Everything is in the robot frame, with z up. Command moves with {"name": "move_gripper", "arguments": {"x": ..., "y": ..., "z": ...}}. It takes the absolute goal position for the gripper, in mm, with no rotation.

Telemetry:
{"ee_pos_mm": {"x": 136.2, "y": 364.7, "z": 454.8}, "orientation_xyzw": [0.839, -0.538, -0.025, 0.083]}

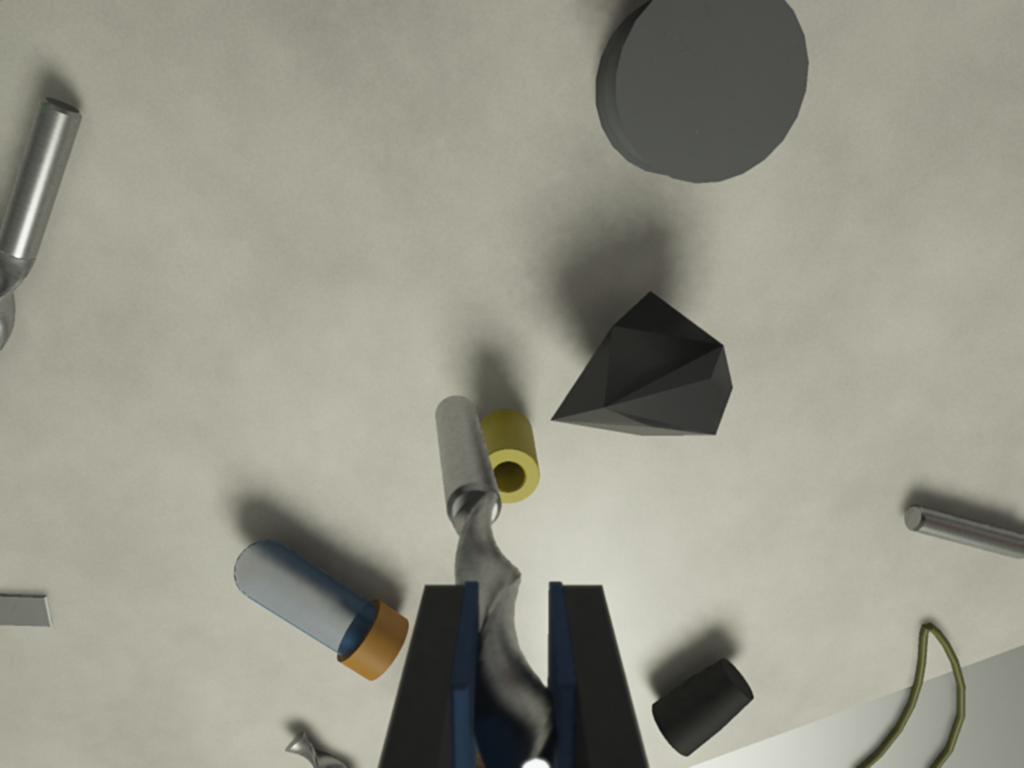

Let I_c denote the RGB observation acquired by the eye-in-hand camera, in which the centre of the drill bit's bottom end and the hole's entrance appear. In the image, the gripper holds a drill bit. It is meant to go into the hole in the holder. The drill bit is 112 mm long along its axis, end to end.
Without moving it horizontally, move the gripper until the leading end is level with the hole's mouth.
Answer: {"name": "move_gripper", "arguments": {"x": 136.2, "y": 364.7, "z": 420.7}}
